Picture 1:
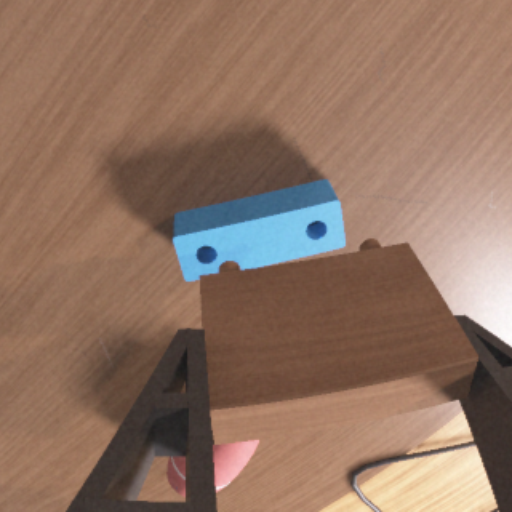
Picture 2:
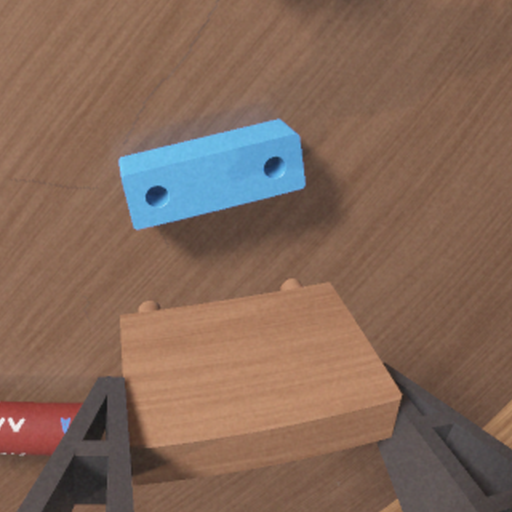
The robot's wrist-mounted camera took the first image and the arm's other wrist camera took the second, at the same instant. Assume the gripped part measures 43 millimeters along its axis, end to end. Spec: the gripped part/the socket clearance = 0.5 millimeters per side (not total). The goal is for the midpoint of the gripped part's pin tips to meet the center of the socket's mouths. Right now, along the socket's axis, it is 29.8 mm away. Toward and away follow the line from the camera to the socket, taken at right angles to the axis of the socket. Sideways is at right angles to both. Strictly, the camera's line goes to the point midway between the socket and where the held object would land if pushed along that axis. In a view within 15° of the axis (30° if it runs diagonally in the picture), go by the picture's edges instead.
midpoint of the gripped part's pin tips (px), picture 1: (300, 257)
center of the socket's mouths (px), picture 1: (261, 243)
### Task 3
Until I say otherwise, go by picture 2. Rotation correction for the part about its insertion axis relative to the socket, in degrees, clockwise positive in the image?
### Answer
-5.8
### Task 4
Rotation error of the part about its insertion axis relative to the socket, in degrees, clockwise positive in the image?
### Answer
+5.8
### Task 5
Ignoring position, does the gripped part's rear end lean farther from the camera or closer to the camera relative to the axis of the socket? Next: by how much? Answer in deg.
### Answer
closer, 1.0°
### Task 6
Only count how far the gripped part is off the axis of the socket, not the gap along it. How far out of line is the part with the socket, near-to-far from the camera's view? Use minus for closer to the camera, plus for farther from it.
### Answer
+11.0 mm
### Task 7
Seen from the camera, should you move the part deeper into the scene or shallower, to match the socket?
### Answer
Shallower
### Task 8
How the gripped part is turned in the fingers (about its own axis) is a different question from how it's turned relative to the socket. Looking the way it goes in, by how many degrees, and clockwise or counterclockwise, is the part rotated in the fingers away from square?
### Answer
It's rotated 9.2° counterclockwise away from square.
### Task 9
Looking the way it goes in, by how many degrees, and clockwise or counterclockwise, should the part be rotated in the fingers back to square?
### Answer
It should be rotated 9.2° clockwise back to square.
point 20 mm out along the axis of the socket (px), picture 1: (270, 286)
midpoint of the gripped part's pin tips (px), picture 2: (221, 298)
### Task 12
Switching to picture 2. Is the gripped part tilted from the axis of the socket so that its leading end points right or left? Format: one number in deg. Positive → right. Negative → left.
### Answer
0.6
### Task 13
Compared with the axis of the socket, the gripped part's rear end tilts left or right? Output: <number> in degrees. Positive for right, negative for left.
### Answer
-0.6
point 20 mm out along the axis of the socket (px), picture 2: (236, 216)
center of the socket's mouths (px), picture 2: (217, 182)
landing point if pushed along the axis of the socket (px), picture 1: (280, 195)
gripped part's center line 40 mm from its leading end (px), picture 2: (266, 434)
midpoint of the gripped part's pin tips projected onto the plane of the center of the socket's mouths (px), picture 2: (197, 234)
